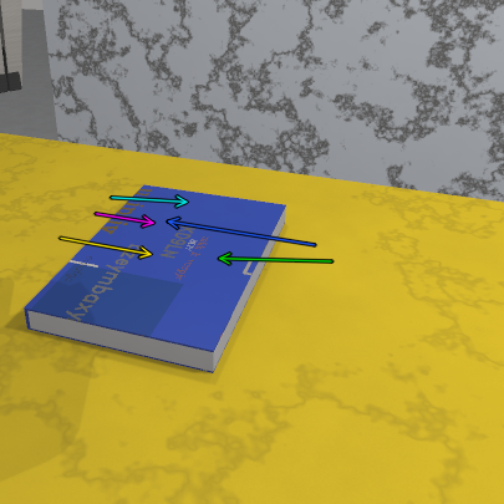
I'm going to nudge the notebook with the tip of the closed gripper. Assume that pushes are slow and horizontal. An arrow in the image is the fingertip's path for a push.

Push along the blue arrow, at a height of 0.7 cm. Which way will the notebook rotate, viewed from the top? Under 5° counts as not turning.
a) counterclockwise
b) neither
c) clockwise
a
